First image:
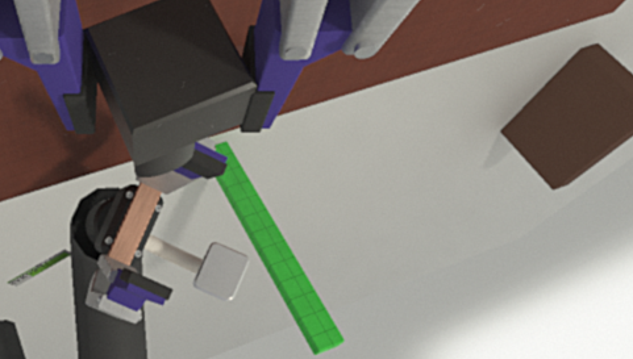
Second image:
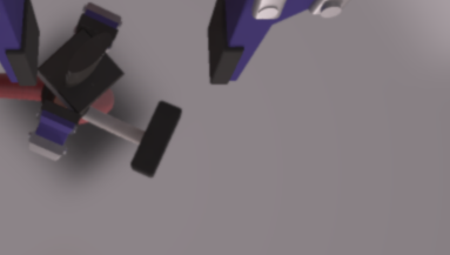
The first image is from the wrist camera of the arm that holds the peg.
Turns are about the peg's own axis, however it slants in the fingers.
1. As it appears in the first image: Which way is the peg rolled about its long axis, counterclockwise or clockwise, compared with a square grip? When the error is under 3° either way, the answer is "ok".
Counterclockwise

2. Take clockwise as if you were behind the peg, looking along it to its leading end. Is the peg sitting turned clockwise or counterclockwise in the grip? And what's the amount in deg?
Counterclockwise, 24°
